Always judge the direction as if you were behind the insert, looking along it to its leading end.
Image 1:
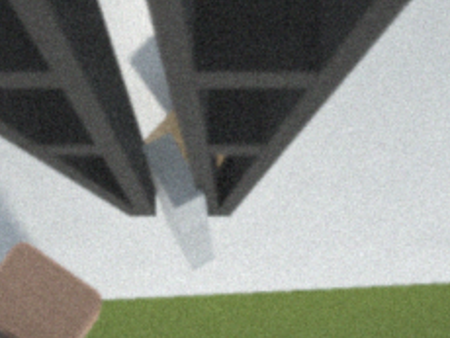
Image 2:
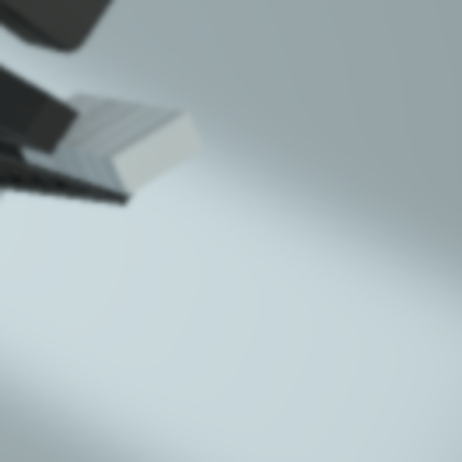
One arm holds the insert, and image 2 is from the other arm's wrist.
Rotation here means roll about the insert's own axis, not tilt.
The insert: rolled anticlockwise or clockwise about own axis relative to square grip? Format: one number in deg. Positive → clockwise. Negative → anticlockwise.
-28.1
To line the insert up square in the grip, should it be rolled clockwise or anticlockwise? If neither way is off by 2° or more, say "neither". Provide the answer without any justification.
Clockwise
